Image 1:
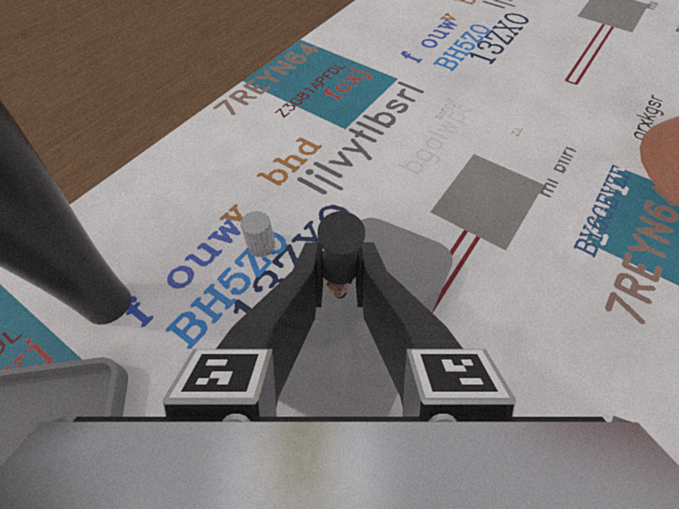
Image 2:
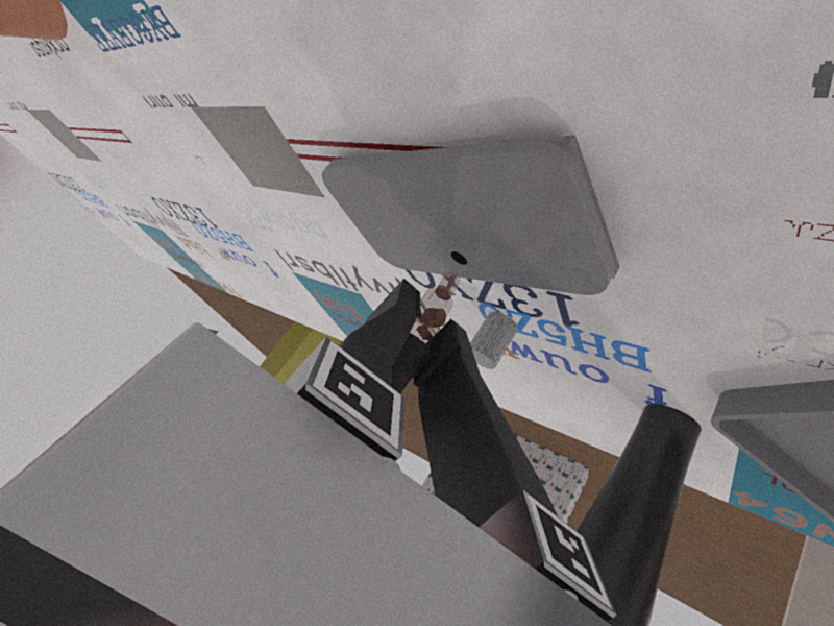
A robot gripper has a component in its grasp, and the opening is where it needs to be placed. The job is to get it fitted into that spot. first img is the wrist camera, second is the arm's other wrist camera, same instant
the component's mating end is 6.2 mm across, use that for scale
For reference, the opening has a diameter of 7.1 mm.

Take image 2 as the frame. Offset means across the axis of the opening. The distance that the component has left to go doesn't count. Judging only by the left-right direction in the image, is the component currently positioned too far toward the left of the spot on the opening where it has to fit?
No
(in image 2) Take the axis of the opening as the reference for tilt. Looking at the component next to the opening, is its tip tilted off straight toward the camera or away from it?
Its tip is tilted off away from the camera.
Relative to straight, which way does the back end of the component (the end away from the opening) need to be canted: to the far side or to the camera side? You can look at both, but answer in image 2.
Far side
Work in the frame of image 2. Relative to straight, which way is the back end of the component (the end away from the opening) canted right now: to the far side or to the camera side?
Camera side
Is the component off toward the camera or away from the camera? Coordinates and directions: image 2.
toward the camera
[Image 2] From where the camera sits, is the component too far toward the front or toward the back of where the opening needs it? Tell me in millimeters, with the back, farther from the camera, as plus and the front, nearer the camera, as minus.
-4.7 mm
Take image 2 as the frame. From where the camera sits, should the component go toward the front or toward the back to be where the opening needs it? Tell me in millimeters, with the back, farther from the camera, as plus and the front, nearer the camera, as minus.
+4.7 mm
